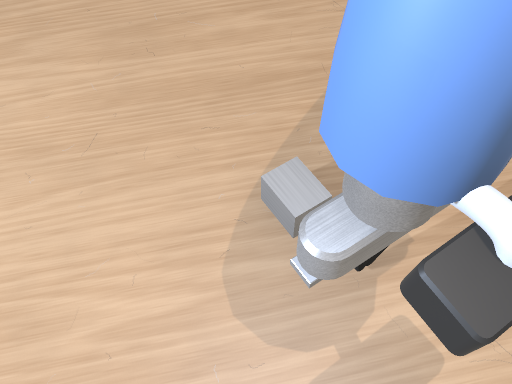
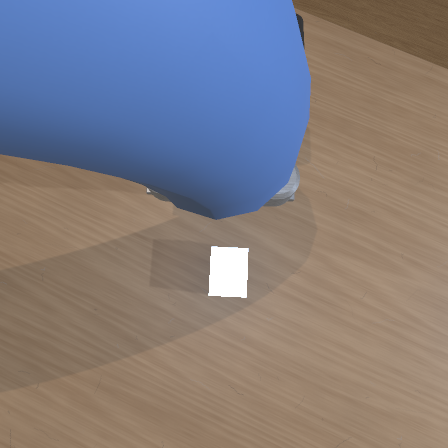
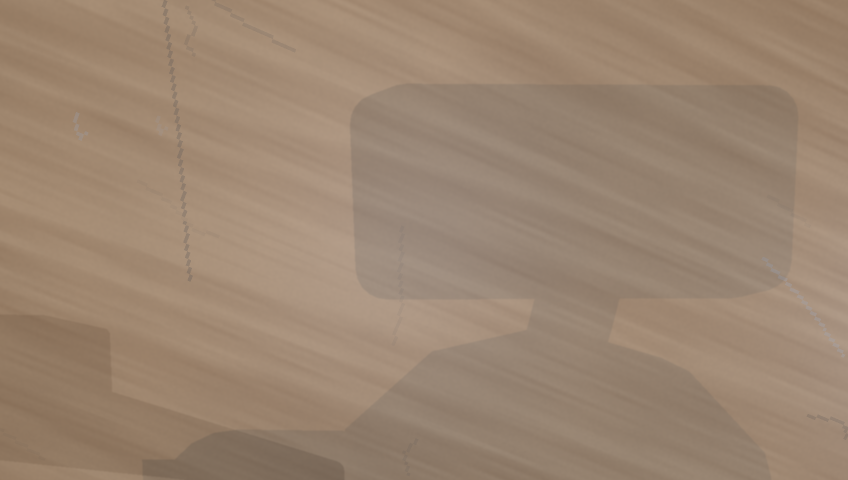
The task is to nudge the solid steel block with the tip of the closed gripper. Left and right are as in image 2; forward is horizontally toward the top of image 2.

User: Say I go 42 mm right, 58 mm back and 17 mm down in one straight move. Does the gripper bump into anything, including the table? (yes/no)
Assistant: yes
